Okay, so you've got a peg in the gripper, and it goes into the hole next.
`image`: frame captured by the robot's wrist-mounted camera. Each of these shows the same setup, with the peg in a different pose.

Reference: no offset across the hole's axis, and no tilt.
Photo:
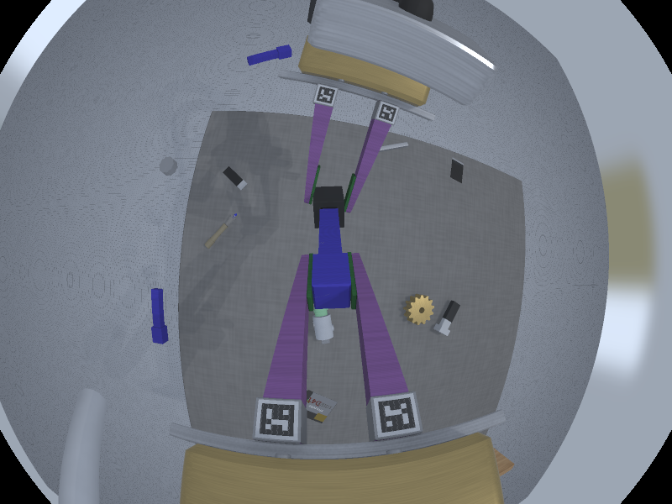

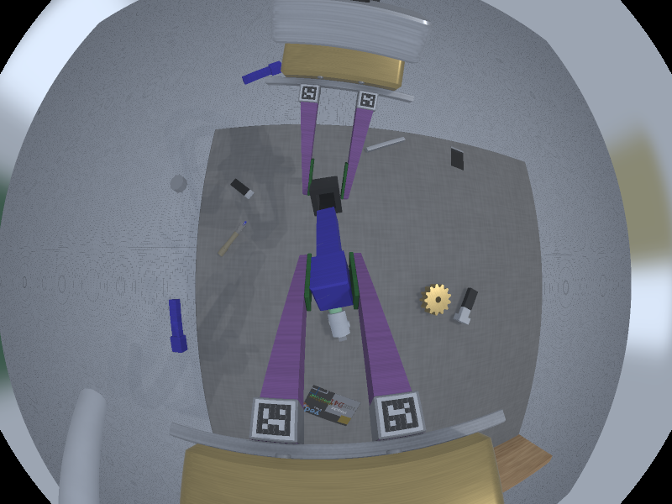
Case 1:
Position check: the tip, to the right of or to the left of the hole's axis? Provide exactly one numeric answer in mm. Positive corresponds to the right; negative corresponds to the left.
+1.2
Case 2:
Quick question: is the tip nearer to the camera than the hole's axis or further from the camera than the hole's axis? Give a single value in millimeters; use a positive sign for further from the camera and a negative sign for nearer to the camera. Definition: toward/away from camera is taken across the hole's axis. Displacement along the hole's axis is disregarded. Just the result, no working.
+5.8
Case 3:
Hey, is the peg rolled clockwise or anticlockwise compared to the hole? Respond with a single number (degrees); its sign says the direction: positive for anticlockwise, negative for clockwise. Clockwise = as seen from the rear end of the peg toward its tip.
+5
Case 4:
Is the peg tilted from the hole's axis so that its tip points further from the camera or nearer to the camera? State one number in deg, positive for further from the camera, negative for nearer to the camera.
-4
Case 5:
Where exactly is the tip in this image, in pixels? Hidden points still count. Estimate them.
(327, 215)
